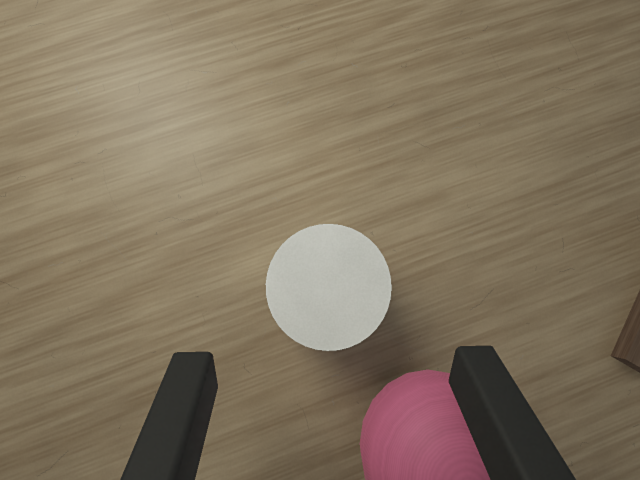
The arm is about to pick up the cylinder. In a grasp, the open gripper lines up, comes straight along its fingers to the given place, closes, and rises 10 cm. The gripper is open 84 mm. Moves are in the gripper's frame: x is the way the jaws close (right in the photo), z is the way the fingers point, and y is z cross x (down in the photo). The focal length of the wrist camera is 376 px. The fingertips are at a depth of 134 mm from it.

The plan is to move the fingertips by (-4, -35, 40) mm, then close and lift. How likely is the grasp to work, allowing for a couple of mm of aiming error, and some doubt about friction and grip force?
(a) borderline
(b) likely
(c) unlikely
a

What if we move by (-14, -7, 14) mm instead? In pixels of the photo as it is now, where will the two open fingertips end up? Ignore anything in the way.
(184, 328) and (405, 323)

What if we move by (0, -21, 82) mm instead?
(243, 219) and (403, 218)

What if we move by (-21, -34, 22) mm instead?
(159, 256) and (390, 253)

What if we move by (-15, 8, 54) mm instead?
(211, 297) and (381, 294)

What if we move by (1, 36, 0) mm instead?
(230, 435) and (439, 429)

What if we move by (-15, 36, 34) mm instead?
(207, 371) and (382, 367)
